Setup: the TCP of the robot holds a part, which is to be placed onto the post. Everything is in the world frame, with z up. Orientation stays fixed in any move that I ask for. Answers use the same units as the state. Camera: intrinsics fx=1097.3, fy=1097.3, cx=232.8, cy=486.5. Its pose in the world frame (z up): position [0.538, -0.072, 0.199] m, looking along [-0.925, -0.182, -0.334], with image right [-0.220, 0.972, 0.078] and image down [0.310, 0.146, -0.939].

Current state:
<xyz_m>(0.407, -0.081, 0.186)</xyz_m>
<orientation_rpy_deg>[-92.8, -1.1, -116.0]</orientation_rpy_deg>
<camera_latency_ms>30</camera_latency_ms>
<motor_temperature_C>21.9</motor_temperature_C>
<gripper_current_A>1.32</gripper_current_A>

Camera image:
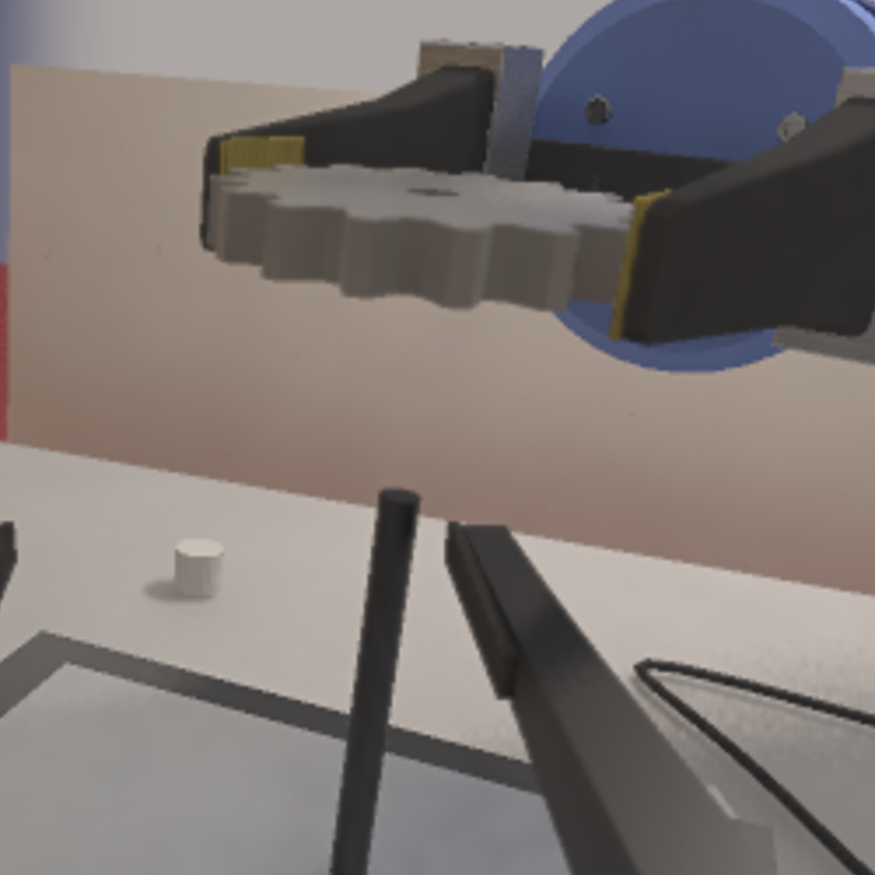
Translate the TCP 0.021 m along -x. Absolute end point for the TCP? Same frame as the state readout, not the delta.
(0.386, -0.081, 0.186)
